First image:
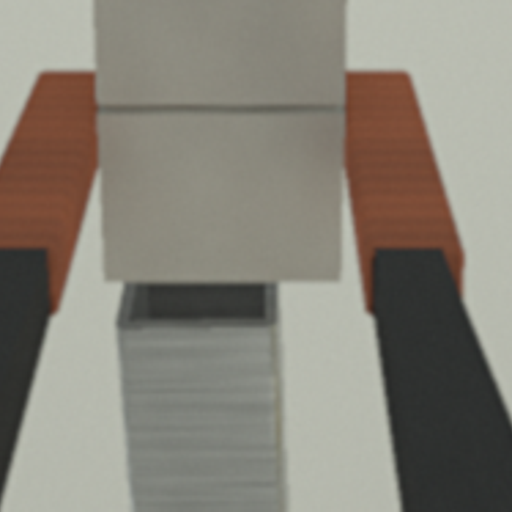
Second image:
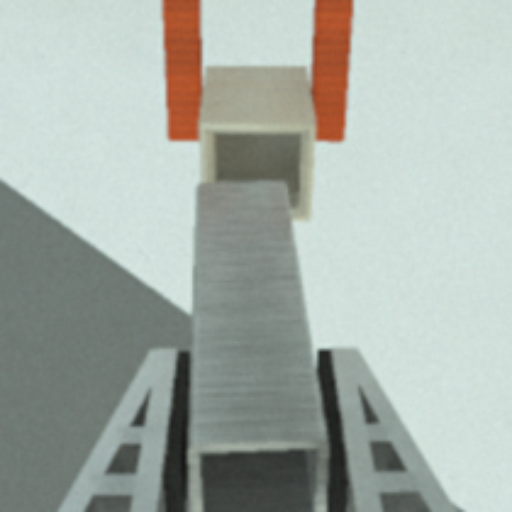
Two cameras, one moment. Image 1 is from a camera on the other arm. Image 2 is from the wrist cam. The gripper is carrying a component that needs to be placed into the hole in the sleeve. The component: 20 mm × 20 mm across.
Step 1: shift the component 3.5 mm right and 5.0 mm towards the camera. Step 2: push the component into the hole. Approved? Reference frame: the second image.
Not yet. Swing the component's back end 2° left, pivoting on its tip. Then make that move, and push it straight in.
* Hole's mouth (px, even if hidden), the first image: [225, 218]
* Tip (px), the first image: [201, 278]
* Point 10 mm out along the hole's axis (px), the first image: [226, 289]
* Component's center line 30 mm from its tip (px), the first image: [212, 471]
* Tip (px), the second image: [241, 220]
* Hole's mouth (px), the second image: [256, 174]
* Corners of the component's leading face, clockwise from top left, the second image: [195, 183], [286, 180], [286, 255], [199, 258]
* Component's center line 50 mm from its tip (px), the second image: [251, 377]
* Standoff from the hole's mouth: 11.9 mm
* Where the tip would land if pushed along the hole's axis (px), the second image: [242, 193]
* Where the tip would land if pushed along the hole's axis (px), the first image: [199, 196]
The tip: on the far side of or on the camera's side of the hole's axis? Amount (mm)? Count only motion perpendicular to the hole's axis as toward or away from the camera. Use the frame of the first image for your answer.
Far side, 5.2 mm
